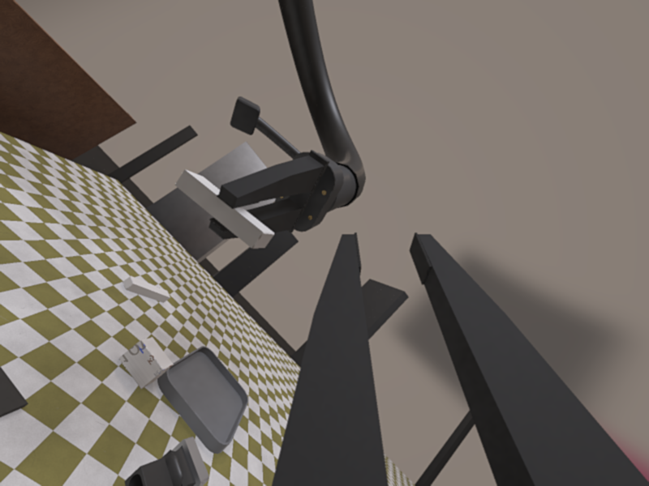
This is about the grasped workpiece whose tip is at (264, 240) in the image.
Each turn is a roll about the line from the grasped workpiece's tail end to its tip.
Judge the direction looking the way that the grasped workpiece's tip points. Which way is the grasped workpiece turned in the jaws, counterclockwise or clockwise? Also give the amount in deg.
counterclockwise, 22.7°

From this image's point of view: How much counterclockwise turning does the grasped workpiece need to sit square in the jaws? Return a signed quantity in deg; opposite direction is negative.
22.7

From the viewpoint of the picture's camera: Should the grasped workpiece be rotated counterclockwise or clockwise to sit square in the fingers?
counterclockwise

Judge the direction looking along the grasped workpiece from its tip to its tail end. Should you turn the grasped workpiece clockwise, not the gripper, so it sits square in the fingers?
no
